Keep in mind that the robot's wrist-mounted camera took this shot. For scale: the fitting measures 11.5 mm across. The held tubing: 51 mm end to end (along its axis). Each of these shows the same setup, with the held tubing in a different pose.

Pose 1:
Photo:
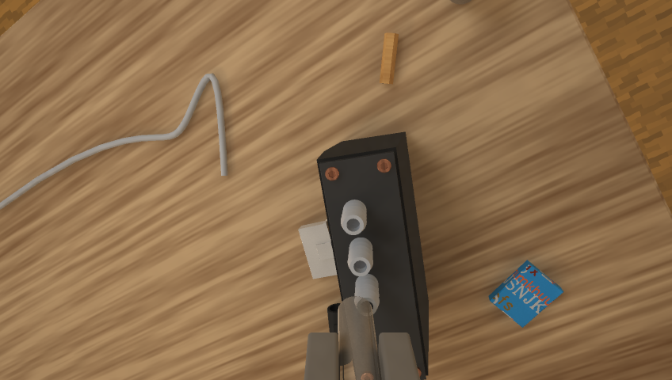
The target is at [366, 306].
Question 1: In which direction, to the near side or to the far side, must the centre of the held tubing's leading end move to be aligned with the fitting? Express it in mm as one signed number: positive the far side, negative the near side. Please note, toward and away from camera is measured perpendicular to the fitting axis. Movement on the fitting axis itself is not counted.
-0.3
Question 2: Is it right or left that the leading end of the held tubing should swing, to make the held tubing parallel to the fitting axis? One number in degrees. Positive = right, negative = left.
4
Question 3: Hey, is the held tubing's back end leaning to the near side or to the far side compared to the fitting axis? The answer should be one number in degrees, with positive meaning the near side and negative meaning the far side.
-8
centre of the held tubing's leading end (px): [355, 310]
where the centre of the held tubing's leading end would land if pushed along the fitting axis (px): [355, 307]
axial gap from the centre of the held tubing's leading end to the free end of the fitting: 3.1 mm

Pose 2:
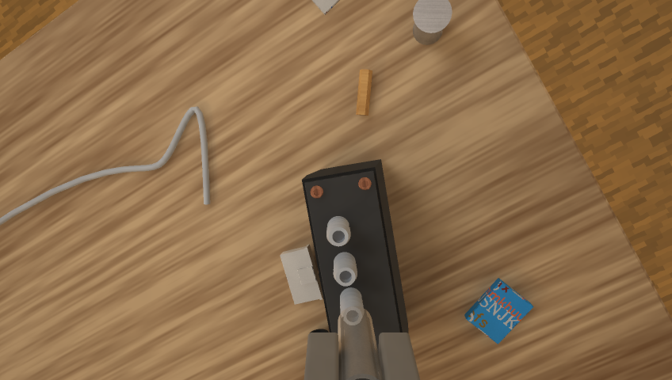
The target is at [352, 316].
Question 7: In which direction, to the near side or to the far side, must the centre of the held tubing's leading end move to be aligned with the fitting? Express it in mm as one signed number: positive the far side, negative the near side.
1.7
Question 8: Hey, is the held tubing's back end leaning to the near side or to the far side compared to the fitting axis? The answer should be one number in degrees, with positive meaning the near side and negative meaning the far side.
-3
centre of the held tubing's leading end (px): [354, 321]
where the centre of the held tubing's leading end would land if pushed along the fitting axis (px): [353, 312]
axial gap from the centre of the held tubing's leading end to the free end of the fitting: 10.7 mm

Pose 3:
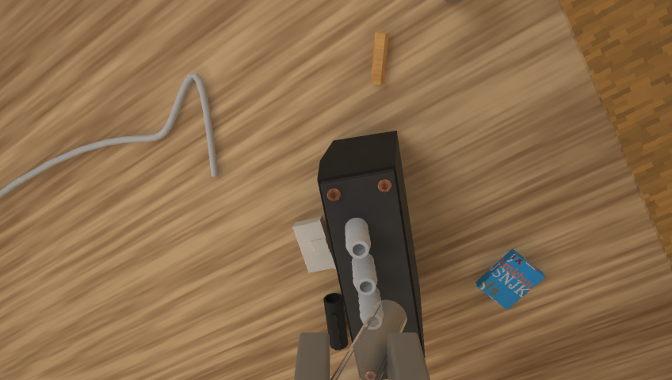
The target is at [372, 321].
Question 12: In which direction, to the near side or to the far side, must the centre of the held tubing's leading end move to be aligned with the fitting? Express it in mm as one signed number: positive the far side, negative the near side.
11.4
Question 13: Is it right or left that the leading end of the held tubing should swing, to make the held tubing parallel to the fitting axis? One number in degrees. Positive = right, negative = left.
-23
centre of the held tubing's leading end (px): [390, 314]
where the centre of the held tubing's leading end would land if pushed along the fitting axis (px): [386, 298]
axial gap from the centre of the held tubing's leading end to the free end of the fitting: 12.6 mm

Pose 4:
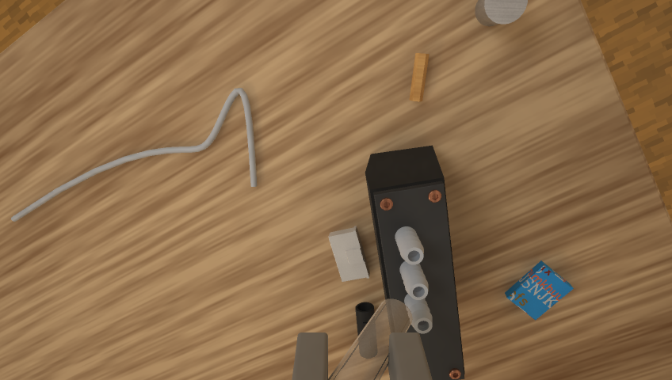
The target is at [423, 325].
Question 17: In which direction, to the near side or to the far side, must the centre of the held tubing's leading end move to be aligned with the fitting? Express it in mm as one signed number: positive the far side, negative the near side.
25.1
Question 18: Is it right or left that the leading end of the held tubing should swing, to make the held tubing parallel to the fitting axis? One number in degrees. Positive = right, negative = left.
-28
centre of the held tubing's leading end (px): [395, 313]
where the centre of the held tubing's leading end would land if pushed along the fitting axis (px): [389, 288]
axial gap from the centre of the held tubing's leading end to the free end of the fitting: 22.0 mm

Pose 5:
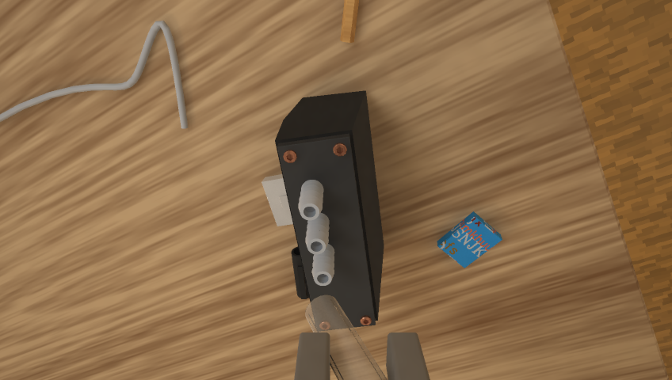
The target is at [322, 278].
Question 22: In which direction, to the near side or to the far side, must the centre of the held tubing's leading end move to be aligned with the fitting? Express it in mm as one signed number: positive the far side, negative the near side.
5.5
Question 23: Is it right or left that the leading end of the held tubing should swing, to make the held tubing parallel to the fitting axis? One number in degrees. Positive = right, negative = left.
23
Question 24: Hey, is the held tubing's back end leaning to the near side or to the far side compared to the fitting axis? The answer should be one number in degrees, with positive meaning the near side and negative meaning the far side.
2
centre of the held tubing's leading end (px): [321, 309]
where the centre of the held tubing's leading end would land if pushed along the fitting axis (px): [323, 269]
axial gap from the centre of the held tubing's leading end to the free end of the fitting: 28.5 mm

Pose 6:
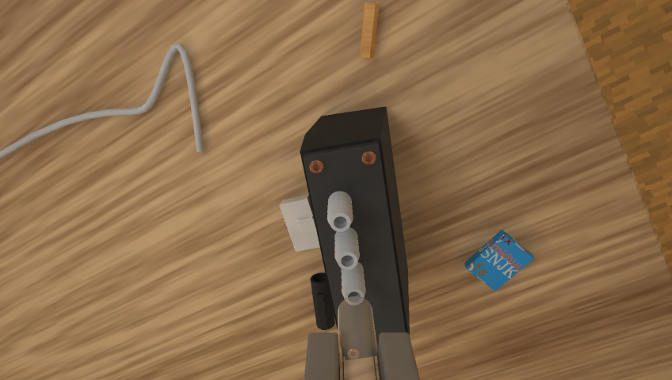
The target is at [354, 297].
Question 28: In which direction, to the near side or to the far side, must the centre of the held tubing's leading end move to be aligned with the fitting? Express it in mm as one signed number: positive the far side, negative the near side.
0.0
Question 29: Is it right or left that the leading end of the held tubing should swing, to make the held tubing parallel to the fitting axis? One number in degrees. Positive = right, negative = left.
0
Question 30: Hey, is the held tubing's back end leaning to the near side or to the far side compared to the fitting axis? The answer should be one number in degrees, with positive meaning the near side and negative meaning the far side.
0
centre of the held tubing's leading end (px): [355, 310]
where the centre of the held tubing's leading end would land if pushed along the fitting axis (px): [354, 297]
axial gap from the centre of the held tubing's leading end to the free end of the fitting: 10.1 mm

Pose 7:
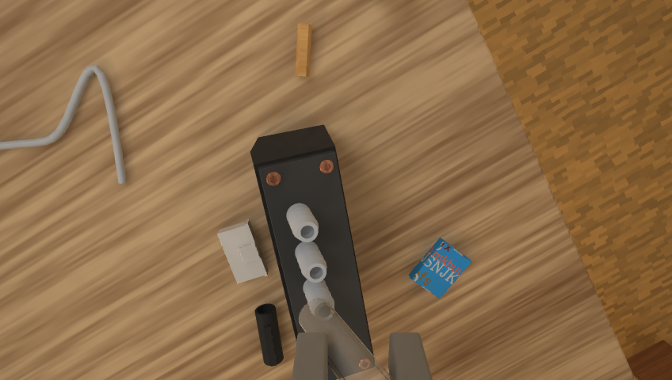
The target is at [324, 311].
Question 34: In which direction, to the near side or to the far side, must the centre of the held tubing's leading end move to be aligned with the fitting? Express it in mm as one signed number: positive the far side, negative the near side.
2.5
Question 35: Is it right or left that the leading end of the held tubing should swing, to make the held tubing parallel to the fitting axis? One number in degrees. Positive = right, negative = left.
12
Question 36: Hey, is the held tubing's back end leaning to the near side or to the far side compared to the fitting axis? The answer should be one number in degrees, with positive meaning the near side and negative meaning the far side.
-11
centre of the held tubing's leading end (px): [314, 313]
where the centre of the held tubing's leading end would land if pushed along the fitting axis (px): [313, 310]
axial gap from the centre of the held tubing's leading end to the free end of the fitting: 2.2 mm

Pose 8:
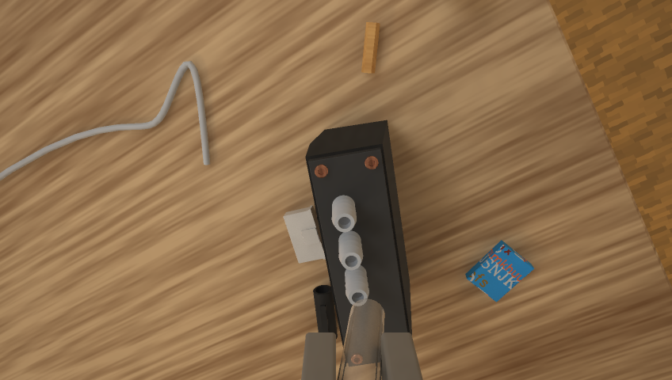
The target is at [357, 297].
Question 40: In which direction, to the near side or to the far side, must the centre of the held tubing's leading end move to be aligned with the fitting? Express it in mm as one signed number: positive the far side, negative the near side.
0.3
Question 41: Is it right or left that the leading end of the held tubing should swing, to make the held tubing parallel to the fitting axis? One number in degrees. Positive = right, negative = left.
-8
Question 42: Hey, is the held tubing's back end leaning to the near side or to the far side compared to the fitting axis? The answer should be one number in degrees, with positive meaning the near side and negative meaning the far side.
0
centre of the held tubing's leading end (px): [367, 313]
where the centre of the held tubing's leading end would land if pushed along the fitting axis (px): [365, 296]
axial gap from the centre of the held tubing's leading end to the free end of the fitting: 14.3 mm
